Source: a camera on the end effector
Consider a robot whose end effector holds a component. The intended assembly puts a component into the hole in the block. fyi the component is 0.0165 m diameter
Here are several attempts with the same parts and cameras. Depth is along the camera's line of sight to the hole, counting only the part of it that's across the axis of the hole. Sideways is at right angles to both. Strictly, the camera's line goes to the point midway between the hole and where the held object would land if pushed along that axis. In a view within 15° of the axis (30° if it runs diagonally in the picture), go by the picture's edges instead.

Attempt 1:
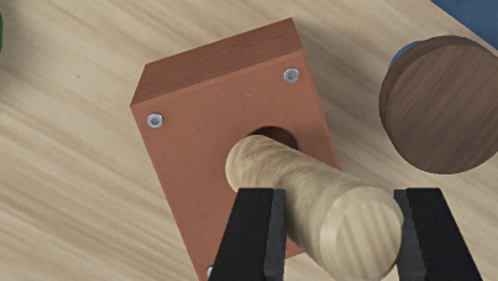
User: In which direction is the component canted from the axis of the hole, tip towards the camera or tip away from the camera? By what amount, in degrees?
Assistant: 18° away
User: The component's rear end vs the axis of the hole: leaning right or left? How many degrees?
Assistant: 16° right
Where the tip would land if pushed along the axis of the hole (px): (252, 156)

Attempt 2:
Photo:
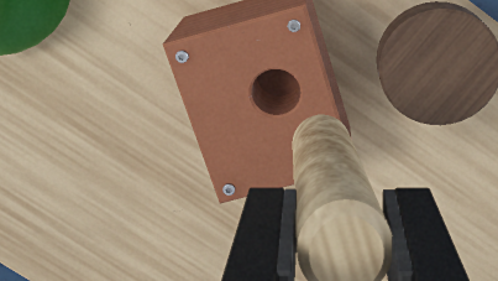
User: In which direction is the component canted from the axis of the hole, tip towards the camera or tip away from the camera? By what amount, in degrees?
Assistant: 14° away
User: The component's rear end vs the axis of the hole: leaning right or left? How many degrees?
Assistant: 2° right
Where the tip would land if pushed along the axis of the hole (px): (320, 95)

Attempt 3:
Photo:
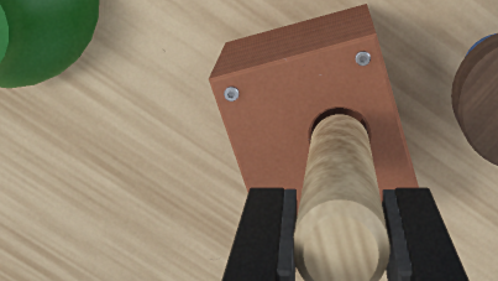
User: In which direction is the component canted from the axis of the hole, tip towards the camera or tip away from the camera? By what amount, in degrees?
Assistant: 14° away
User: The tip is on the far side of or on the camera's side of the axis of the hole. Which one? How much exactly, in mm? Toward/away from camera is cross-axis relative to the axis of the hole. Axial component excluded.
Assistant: 0.0 mm
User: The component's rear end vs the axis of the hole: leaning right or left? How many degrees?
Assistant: 1° left
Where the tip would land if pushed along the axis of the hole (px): (339, 135)

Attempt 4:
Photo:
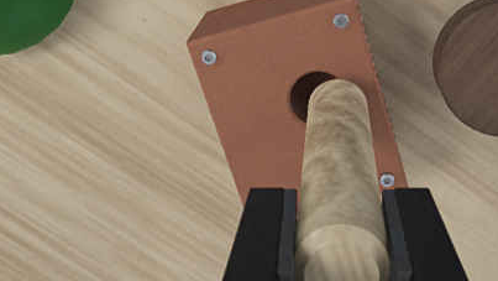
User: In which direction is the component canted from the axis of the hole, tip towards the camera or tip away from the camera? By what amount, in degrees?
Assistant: 1° away
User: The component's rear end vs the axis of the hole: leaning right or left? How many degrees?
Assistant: 1° left
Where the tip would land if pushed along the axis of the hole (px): (337, 99)

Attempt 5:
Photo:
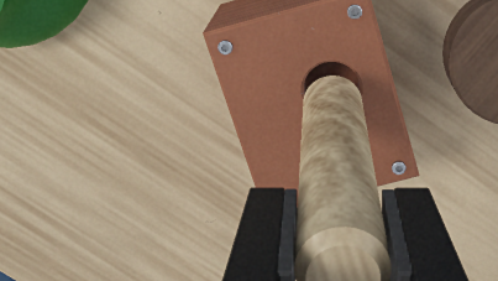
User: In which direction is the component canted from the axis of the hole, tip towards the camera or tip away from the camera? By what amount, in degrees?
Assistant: 0°
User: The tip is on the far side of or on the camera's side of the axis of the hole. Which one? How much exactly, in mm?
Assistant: 0.0 mm
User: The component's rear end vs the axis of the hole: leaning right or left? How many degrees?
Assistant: 0°
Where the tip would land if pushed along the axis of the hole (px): (331, 89)

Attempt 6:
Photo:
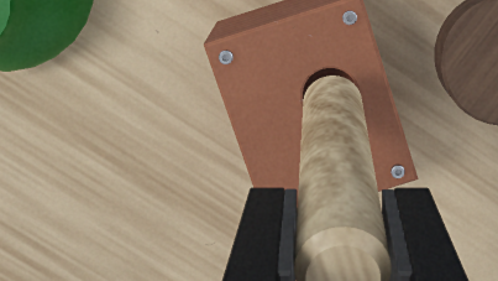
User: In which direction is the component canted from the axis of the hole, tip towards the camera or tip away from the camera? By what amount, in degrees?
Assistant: 4° towards
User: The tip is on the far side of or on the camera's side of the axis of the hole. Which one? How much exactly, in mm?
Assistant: 2.9 mm to the camera's side
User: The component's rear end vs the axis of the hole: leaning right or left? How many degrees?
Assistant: 3° left
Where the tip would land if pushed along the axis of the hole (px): (329, 86)

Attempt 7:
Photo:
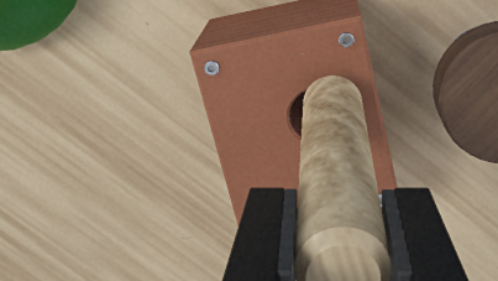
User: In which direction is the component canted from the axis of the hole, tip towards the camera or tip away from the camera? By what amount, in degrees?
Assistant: 0°
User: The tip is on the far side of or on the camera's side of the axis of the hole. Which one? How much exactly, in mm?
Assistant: 6.0 mm to the camera's side
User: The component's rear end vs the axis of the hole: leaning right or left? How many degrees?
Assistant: 0°
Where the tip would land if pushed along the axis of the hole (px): (332, 96)

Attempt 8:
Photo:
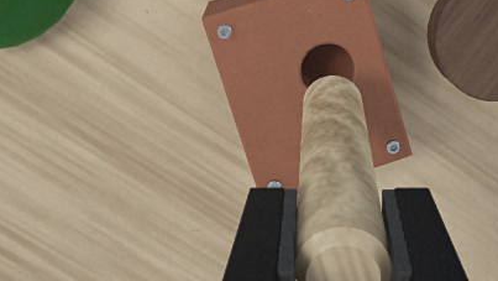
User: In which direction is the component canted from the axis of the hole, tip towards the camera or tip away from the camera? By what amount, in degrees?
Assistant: 2° towards
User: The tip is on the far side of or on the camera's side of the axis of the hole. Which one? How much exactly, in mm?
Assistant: 3.8 mm to the far side
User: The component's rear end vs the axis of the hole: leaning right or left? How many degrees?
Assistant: 8° left
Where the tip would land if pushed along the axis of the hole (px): (326, 85)
